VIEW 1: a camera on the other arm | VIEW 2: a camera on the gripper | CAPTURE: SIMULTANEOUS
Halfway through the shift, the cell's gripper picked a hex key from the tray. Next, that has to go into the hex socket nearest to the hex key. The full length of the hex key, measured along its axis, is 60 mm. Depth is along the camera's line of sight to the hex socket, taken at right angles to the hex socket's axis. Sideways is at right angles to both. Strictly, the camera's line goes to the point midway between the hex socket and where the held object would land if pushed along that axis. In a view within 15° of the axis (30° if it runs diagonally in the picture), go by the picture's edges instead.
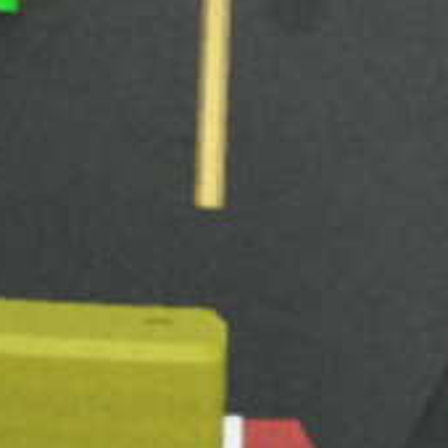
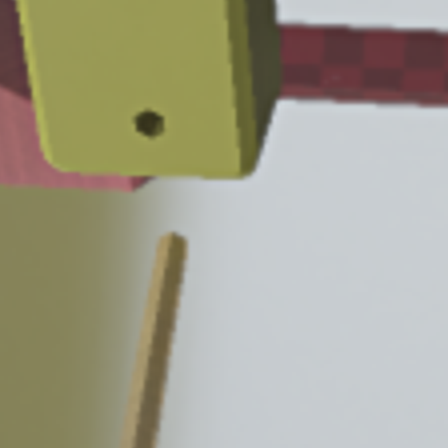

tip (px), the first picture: (208, 207)
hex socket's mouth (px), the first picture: (157, 321)
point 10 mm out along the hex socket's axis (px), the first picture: (159, 227)
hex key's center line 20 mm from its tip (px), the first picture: (215, 24)
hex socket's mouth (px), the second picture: (149, 124)
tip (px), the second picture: (173, 243)
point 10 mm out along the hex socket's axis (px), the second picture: (124, 184)
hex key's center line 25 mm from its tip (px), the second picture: (139, 436)
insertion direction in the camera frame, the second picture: [0.01, -0.48, 0.88]
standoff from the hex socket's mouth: 11.8 mm
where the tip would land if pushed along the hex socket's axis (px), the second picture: (199, 169)
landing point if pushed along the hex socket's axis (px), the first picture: (206, 315)

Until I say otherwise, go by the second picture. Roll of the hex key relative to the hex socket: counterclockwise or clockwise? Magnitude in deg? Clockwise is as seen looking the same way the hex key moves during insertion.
Can't tell exactly from this view: somewhere between 10° clockwise and 20° counterclockwise. I'd look again from closer, or from another side.

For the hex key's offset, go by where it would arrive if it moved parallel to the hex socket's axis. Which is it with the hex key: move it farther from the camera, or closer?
Move it closer to the camera, 2.8 mm.

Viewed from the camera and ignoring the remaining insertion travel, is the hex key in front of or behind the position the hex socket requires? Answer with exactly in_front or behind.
behind

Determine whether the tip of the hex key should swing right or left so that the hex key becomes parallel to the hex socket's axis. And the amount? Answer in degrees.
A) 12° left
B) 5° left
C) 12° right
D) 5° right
D

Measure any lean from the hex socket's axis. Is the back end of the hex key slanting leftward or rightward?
It slants rightward.

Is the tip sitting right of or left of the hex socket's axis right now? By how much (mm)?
right, 6.1 mm

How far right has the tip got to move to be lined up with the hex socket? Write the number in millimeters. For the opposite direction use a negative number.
-6.1
